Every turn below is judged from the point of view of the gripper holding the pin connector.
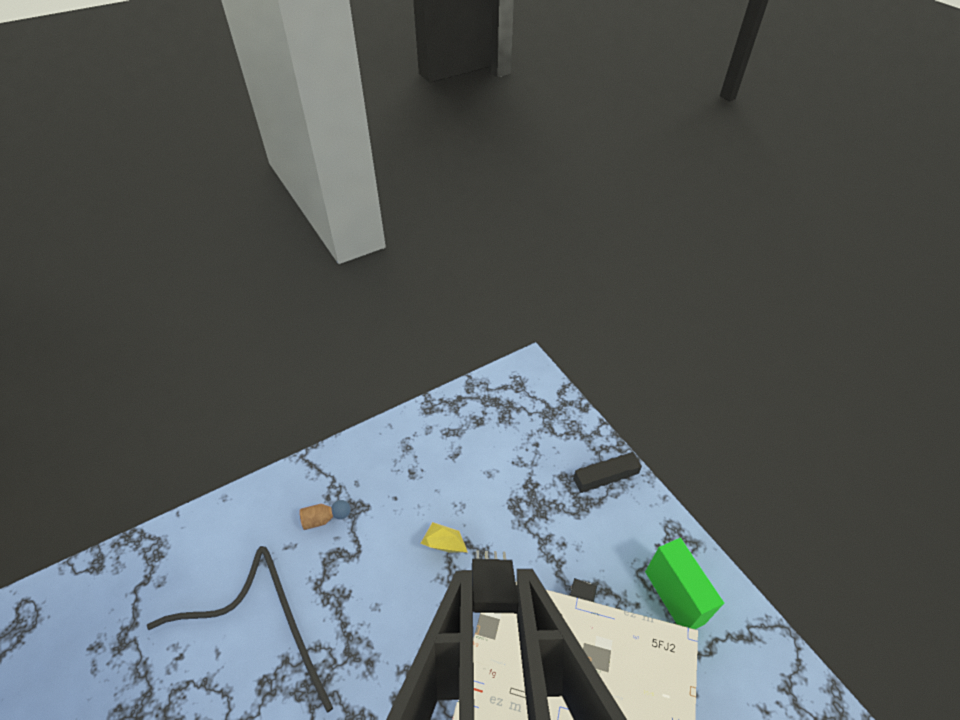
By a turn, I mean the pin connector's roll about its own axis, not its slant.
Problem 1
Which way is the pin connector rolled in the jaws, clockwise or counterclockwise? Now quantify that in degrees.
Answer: clockwise, 4°
